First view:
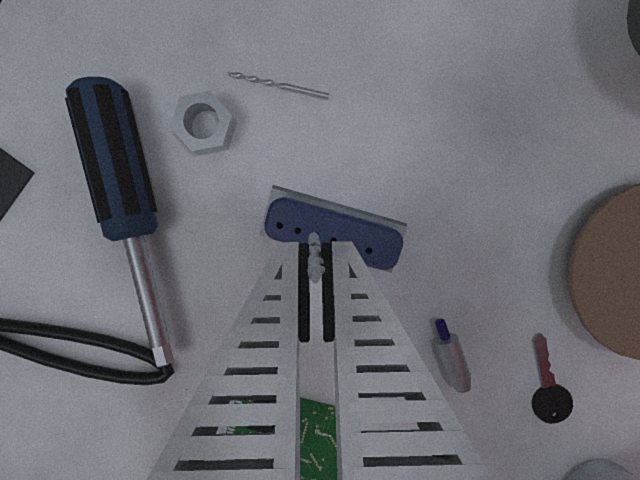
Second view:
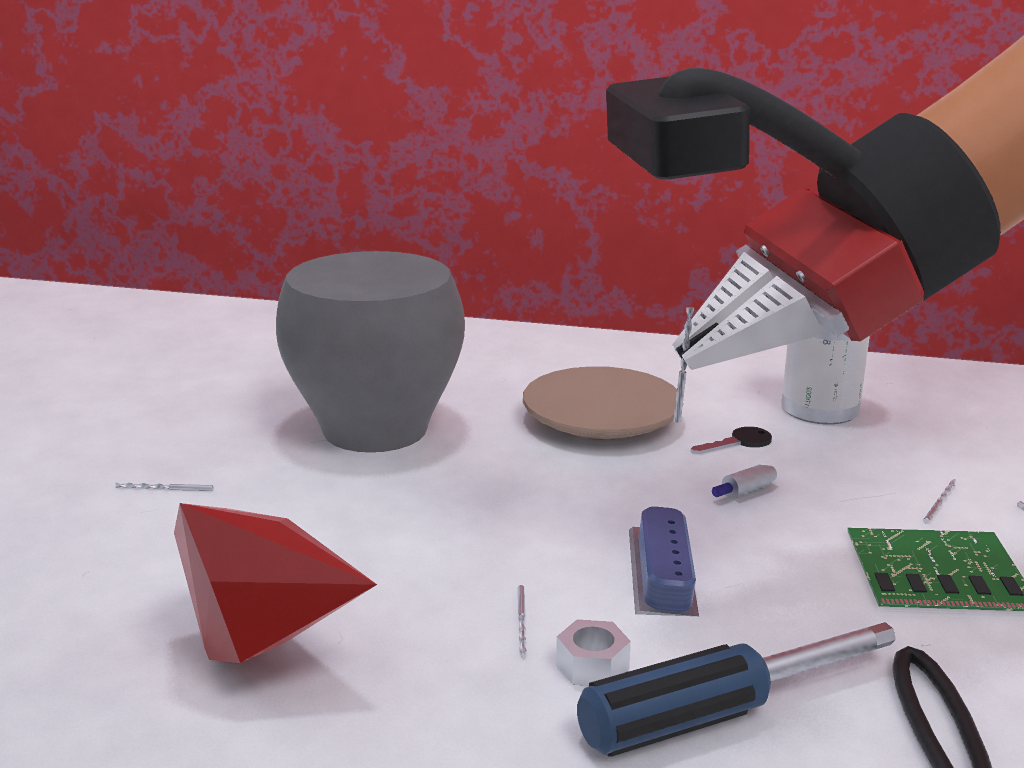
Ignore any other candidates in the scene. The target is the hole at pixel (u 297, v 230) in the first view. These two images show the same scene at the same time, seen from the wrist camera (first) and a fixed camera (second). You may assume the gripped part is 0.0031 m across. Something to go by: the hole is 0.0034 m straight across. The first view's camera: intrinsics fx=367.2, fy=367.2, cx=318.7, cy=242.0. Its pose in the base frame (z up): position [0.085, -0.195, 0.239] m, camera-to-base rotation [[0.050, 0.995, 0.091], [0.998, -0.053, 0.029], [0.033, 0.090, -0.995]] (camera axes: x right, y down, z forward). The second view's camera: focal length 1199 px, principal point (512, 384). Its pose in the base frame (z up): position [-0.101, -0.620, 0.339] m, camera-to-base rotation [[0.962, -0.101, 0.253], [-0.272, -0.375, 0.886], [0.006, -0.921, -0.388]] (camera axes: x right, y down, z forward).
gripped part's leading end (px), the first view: (313, 237)
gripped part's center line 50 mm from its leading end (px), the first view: (316, 273)
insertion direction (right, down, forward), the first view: [-0.01, -0.16, 0.99]
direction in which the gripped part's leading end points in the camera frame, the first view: [-0.02, -0.14, 0.99]
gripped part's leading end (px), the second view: (677, 421)
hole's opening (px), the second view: (677, 562)
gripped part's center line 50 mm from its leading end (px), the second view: (690, 310)
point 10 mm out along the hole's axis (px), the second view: (680, 543)
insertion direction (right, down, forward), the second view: [-0.08, 0.92, 0.39]
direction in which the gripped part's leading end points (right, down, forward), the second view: [-0.05, 0.92, 0.39]
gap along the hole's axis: 65.5 mm
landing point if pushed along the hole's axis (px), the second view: (657, 554)
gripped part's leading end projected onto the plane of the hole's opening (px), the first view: (313, 217)
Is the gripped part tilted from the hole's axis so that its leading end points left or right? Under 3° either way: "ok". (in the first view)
ok
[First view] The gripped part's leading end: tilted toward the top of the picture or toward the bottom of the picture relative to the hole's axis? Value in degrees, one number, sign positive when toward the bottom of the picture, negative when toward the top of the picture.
+1
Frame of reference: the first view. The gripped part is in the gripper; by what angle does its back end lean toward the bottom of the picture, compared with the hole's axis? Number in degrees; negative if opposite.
-1
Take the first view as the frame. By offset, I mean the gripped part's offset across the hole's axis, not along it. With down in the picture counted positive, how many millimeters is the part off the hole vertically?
-6.3 mm
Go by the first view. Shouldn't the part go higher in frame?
No
